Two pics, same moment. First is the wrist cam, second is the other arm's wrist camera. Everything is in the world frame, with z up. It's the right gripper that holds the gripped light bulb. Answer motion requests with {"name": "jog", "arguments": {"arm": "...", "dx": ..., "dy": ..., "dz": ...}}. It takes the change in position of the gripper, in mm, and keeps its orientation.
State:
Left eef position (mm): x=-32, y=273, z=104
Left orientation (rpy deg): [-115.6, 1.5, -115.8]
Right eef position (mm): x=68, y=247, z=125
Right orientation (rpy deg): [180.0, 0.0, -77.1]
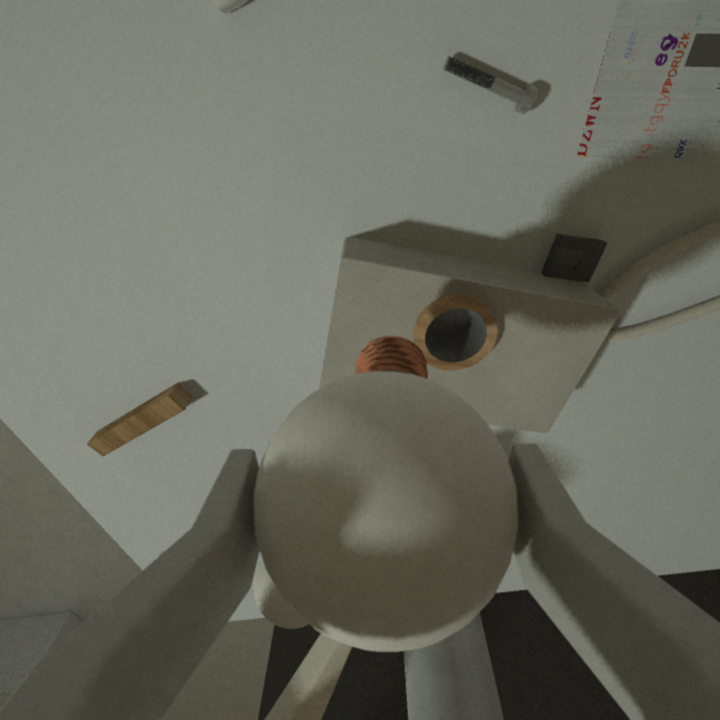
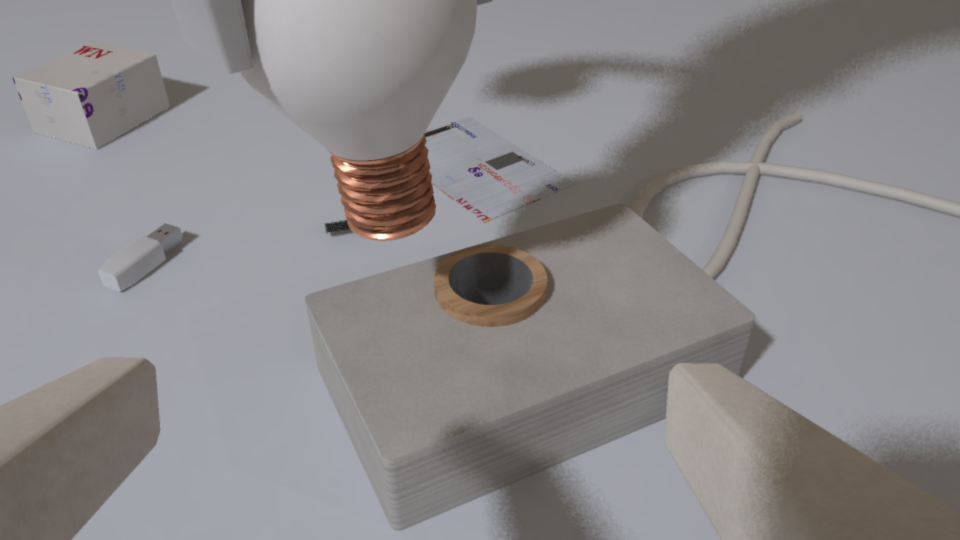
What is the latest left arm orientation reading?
[-115.6, 1.5, -115.8]
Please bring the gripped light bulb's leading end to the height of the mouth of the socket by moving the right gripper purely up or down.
{"name": "jog", "arguments": {"arm": "right", "dx": 0, "dy": 0, "dz": -33}}
